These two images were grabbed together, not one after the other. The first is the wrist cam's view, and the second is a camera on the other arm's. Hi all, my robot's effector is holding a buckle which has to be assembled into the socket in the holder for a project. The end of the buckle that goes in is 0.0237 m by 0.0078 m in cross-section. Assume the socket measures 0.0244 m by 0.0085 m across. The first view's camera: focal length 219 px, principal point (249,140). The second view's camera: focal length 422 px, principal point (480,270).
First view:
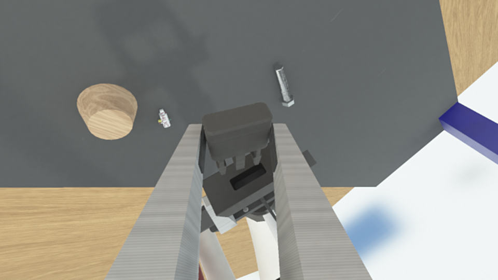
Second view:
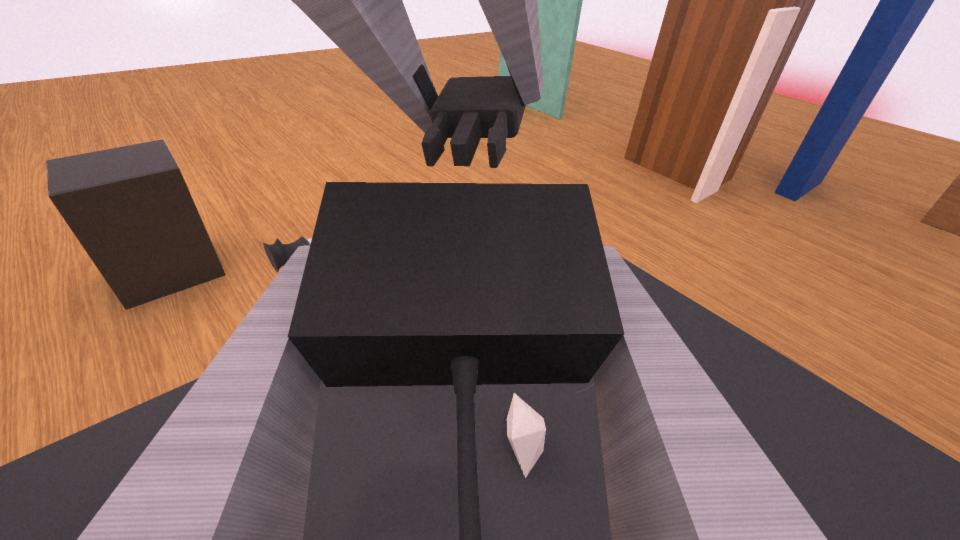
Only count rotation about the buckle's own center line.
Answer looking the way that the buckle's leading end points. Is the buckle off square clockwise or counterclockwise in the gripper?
counterclockwise
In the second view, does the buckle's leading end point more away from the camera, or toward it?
toward
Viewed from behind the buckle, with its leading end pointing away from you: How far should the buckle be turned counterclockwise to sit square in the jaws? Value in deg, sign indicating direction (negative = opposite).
-17
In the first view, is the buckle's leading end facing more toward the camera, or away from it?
away
